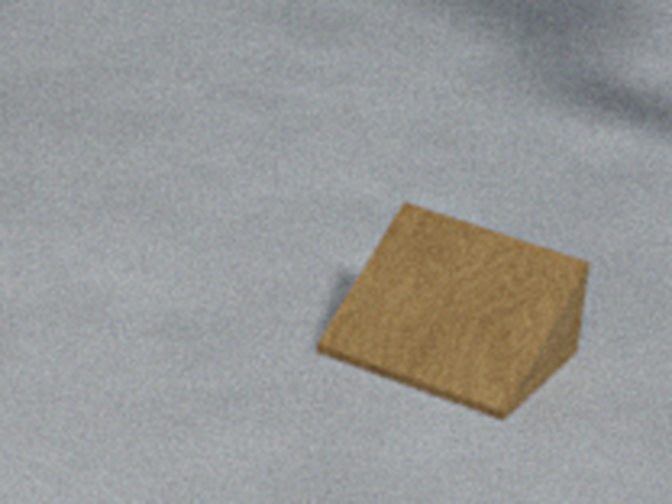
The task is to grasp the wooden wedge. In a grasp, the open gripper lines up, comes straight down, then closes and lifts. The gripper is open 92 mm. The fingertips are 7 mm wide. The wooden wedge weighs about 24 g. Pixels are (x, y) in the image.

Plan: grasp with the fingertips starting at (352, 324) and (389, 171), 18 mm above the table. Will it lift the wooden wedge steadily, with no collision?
No.
